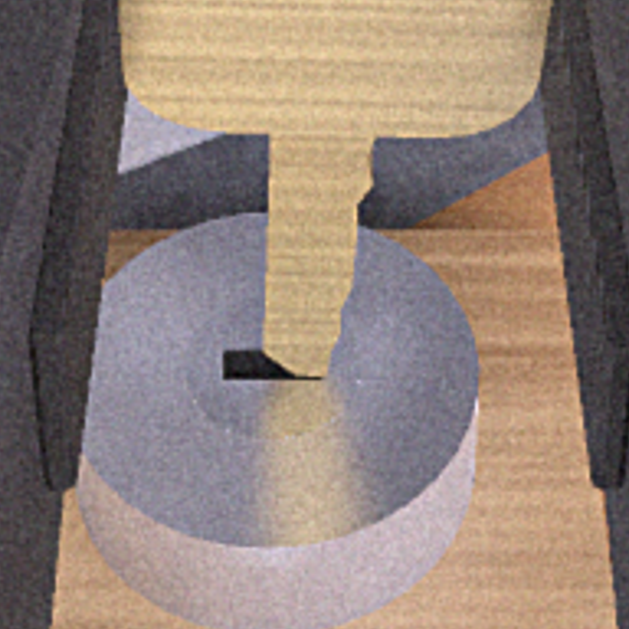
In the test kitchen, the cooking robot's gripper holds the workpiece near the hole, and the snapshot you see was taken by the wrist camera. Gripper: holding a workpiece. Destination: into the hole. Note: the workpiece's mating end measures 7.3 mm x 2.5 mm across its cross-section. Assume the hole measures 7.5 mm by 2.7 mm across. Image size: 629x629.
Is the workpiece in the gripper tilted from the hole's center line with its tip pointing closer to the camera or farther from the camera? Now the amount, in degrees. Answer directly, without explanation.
Farther, 9°
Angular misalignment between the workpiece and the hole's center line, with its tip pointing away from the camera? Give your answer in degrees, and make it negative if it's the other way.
9
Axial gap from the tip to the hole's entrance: 0 mm
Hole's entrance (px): (273, 364)
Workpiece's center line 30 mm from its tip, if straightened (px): (309, 53)
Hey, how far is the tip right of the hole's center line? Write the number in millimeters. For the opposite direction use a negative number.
3
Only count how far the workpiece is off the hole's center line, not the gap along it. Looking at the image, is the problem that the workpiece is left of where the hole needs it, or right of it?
It's right of it.
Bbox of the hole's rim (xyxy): [221, 350, 323, 379]
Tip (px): (311, 360)
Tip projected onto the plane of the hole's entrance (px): (311, 364)
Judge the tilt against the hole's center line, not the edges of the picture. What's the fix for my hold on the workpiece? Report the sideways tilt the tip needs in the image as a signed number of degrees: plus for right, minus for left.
2°
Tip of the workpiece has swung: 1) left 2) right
1
